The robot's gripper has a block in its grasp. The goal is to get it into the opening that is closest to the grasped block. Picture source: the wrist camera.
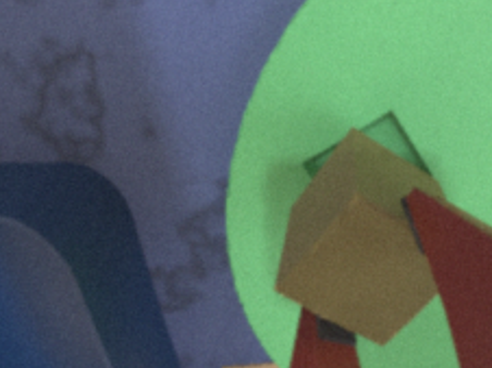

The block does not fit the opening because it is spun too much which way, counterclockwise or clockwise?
counterclockwise

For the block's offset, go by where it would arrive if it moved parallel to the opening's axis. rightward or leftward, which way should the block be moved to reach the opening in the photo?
rightward

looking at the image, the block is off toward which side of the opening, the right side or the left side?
the left side

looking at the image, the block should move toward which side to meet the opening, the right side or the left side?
the right side

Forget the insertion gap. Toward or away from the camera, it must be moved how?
Toward the camera

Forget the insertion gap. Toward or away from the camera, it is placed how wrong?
Too far away from the camera

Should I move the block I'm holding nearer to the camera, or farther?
I should move it nearer.
